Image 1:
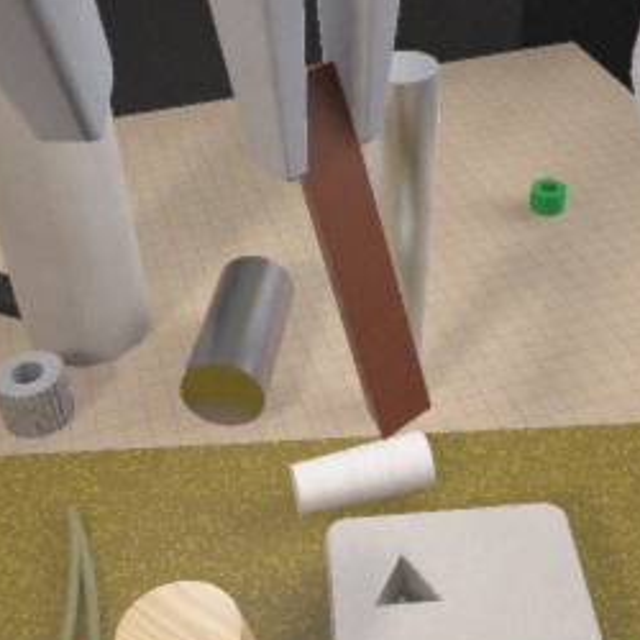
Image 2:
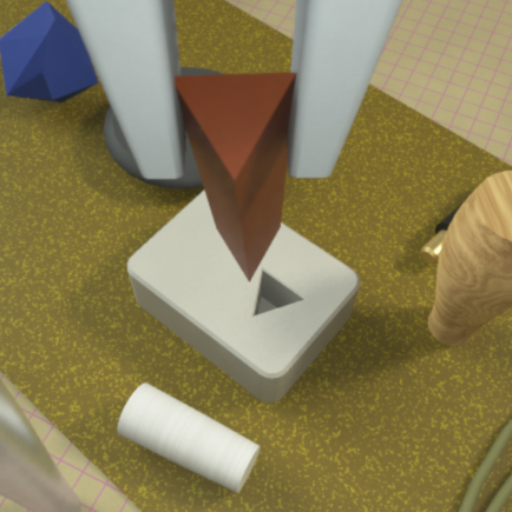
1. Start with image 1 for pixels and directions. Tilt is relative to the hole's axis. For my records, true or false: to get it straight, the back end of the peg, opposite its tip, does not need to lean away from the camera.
True

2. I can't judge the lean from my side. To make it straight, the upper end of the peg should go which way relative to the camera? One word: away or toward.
toward

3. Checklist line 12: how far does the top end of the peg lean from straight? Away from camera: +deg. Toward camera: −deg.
17°

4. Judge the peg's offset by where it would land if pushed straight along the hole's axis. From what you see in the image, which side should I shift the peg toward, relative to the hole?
The right

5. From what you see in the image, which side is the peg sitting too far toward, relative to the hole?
The left

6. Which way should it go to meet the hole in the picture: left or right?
Right

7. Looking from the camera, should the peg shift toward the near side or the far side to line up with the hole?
Near side

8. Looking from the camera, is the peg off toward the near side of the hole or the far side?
Far side

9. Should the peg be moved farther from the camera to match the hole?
No

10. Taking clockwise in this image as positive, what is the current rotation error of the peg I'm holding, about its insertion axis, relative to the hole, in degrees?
-40°

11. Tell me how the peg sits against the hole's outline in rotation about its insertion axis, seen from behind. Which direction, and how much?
Counterclockwise, 40 degrees

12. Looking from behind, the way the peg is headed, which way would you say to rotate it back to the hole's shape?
Clockwise.

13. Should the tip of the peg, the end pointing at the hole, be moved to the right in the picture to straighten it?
No
